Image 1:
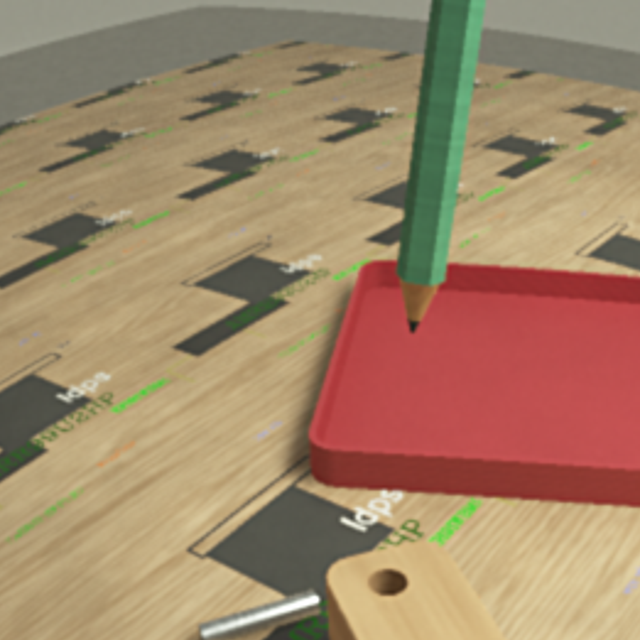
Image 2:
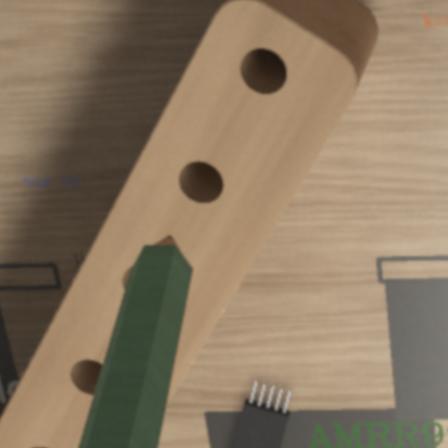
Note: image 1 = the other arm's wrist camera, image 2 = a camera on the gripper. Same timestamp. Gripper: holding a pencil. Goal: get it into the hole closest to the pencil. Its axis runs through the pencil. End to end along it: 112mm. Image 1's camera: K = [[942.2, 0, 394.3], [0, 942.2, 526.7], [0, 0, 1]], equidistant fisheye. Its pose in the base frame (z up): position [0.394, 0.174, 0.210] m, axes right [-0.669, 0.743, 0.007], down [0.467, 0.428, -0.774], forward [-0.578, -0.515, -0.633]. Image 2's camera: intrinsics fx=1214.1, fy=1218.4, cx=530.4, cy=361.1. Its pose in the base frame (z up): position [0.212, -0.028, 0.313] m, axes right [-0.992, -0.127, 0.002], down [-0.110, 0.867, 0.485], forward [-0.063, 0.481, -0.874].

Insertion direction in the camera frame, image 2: [0.00, -0.49, 0.87]
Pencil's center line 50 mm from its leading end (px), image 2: (131, 393)
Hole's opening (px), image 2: (263, 71)
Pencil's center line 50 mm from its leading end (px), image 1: (445, 91)
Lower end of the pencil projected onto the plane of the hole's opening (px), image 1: (406, 599)
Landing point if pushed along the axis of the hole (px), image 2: (256, 105)

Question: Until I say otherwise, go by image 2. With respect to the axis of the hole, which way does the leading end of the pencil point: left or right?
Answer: Left
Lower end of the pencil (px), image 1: (412, 332)
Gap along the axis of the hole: 75.4 mm
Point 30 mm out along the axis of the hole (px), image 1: (388, 489)

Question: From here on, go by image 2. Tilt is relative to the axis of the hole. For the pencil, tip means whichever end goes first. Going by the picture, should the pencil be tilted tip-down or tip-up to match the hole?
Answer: tip-down

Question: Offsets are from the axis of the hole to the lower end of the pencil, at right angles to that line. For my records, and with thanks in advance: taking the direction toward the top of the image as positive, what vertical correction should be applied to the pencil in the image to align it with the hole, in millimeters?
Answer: +7.6 mm

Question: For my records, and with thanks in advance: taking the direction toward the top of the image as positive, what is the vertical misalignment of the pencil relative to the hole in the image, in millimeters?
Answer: -7.6 mm
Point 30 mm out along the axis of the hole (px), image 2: (235, 112)
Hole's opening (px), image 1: (387, 582)
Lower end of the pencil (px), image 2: (169, 238)

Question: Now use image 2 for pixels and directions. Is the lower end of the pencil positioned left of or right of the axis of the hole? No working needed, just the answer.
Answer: Left

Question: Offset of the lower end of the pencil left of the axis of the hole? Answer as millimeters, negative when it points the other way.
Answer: 2.6

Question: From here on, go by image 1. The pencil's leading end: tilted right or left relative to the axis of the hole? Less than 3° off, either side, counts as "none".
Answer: Left
